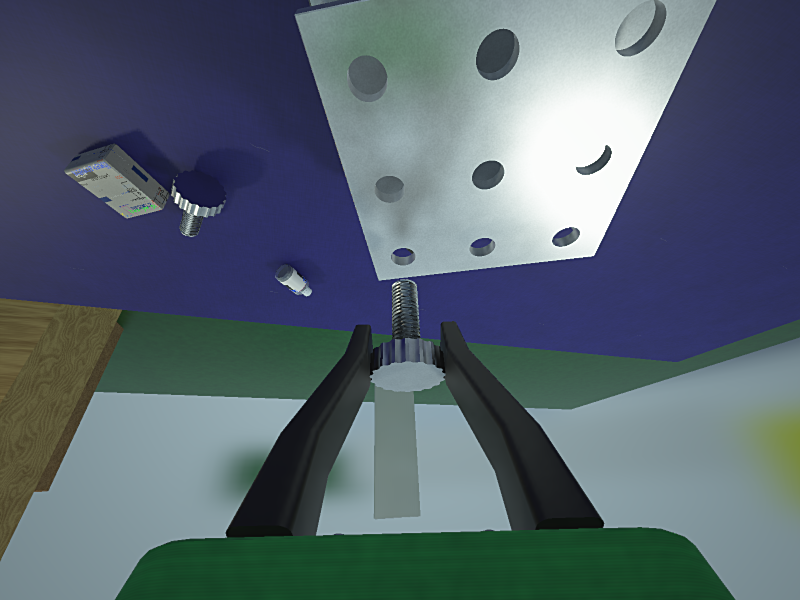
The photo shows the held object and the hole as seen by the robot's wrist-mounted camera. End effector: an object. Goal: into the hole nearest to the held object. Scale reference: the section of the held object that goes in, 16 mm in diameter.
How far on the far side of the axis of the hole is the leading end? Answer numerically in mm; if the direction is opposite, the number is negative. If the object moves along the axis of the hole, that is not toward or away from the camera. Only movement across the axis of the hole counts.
+0.1
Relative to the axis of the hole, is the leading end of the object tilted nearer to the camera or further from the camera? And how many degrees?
0°
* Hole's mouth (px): [403, 257]
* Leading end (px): [404, 286]
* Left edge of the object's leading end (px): [392, 287]
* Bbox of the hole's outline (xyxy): [390, 247, 415, 265]
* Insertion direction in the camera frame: [-0.02, -0.80, 0.60]
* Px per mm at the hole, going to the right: 1.5
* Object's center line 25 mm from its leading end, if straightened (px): [405, 320]
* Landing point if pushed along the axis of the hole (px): [403, 257]
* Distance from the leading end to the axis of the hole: 0.1 mm
